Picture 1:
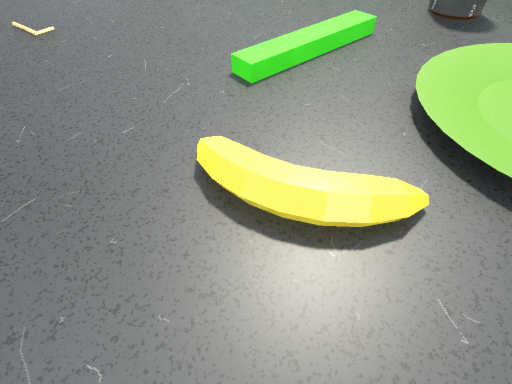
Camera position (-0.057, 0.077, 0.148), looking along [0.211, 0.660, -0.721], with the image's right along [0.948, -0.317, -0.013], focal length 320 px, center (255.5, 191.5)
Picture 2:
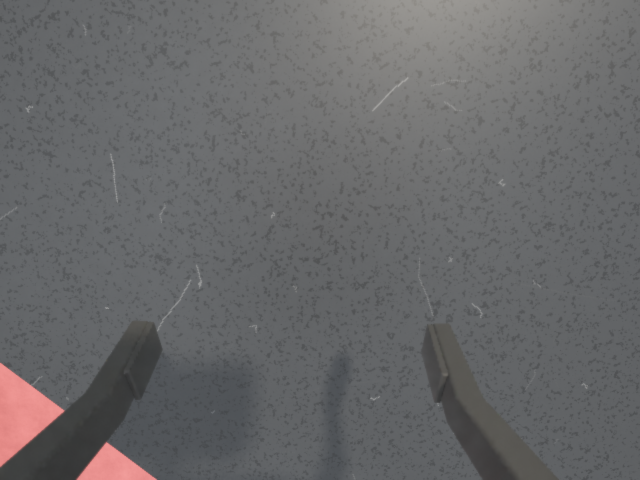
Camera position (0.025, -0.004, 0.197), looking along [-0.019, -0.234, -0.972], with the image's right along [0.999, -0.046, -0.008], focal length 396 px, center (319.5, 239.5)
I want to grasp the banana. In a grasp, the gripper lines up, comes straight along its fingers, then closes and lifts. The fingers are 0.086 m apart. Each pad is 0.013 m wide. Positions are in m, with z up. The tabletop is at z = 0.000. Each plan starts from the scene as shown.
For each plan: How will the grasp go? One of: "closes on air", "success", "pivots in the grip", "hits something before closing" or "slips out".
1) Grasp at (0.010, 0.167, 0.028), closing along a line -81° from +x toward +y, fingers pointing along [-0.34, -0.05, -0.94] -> slips out
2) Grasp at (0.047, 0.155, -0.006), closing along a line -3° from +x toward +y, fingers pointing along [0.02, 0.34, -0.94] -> hits something before closing
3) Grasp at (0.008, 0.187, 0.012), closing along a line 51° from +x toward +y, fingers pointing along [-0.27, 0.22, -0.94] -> success
